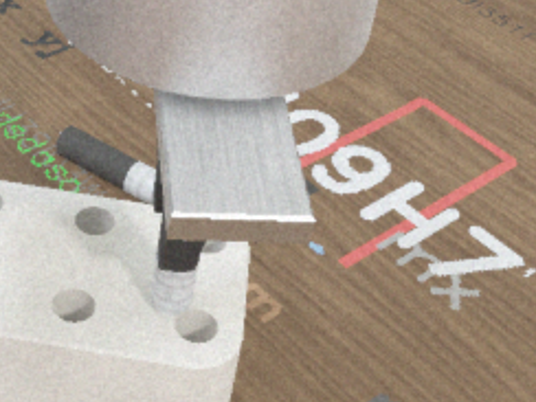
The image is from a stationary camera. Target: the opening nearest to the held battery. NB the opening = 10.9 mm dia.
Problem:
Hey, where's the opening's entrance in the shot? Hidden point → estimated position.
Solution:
x=196, y=325

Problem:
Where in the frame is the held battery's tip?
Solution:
x=170, y=298

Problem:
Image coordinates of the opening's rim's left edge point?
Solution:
x=174, y=321

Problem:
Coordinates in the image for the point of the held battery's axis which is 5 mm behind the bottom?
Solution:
x=172, y=285

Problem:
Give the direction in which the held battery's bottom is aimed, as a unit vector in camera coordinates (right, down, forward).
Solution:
[-0.10, 0.77, 0.63]

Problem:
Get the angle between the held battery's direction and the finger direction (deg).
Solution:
5.5°

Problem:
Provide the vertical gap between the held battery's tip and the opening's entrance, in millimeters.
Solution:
2 mm

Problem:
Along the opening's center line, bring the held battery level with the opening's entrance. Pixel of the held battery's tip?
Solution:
x=169, y=304

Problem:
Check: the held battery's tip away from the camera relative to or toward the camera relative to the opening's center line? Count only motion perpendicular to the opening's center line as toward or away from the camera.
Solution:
Away

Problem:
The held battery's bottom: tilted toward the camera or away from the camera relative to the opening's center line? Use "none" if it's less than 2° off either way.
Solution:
Away
